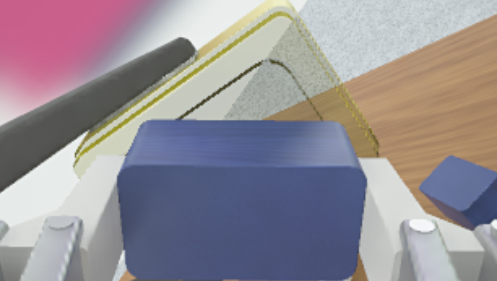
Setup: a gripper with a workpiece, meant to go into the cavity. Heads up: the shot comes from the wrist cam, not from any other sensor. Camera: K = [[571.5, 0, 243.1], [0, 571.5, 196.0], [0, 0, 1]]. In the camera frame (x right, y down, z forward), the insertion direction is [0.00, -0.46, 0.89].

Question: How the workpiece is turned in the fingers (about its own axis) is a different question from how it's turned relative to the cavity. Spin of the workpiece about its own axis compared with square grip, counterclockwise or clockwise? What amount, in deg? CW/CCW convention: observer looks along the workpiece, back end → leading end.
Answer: 0°
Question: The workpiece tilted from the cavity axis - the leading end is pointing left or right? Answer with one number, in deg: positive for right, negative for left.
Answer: 0
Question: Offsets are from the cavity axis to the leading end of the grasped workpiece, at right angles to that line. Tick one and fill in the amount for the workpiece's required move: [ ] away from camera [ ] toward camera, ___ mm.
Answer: Away from camera, 3.4 mm
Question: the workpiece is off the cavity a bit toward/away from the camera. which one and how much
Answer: toward, 3.4 mm
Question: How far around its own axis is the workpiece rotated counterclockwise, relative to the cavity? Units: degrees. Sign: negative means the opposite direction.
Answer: -36
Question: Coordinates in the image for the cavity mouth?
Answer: (225, 164)
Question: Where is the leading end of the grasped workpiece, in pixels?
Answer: (242, 173)
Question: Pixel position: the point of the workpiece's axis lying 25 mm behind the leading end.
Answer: (241, 219)
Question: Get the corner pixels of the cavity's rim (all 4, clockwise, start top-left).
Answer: (107, 172), (276, 55), (345, 156), (182, 255)
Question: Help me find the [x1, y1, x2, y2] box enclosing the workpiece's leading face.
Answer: [136, 118, 348, 222]
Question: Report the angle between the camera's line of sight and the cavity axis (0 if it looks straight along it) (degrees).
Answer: 25°
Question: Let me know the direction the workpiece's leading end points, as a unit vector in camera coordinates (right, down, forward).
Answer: [0.00, -0.46, 0.89]
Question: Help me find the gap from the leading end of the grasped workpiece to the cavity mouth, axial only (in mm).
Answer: 12.9 mm
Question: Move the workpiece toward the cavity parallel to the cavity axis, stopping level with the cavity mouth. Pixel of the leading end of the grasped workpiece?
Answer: (242, 154)
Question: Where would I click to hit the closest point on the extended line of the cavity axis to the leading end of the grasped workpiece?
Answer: (223, 183)
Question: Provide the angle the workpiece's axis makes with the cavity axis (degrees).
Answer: 0°
